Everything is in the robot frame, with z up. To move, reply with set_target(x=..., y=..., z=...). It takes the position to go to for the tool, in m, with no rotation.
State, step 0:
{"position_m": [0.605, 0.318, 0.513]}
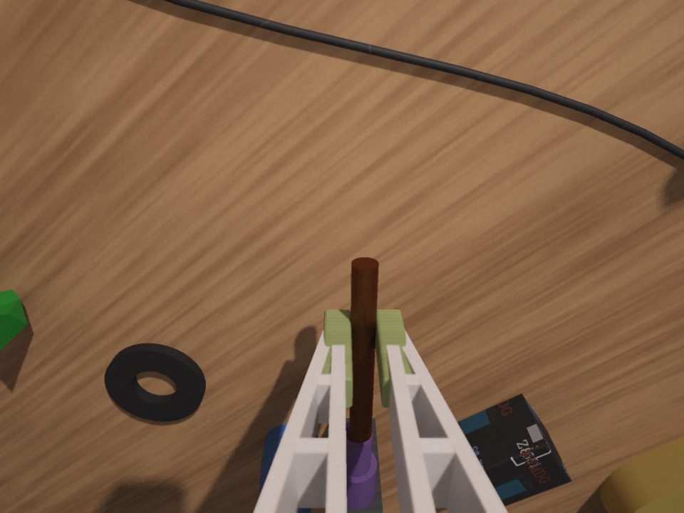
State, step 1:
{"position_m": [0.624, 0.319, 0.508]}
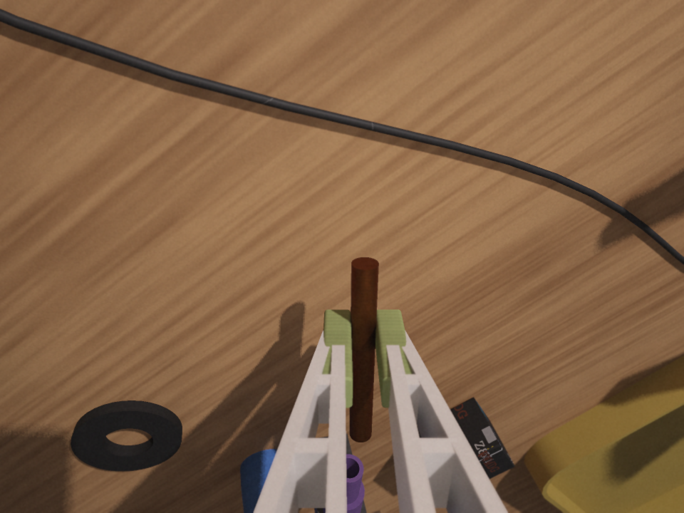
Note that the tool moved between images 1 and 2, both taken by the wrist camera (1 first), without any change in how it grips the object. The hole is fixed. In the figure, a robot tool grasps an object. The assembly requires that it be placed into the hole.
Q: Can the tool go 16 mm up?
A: set_target(x=0.624, y=0.319, z=0.524)
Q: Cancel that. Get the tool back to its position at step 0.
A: set_target(x=0.605, y=0.318, z=0.513)
